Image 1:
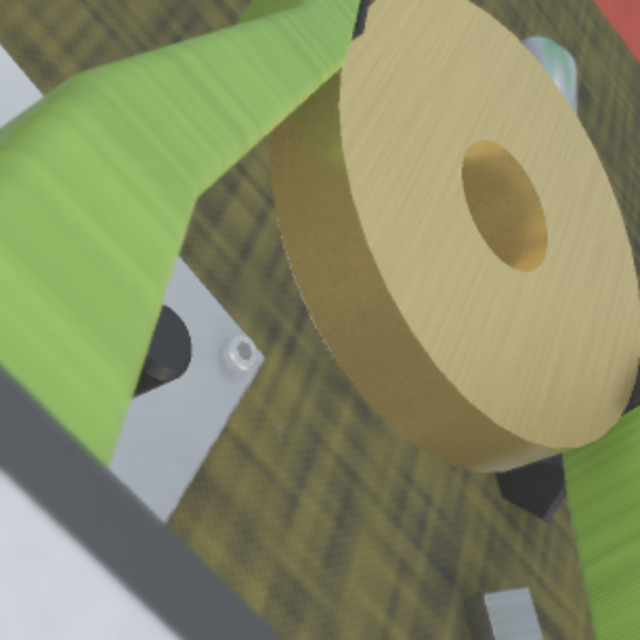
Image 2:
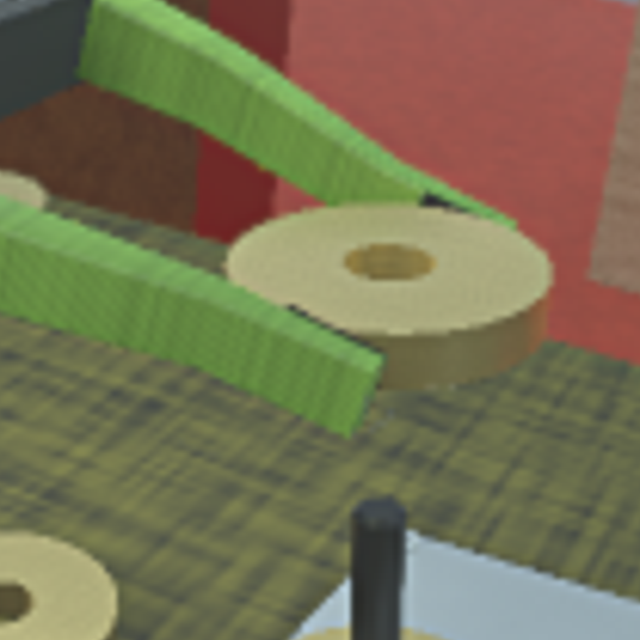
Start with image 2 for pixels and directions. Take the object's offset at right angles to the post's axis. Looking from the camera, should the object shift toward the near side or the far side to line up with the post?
Far side
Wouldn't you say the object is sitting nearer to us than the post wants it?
Yes
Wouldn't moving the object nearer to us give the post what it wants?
No
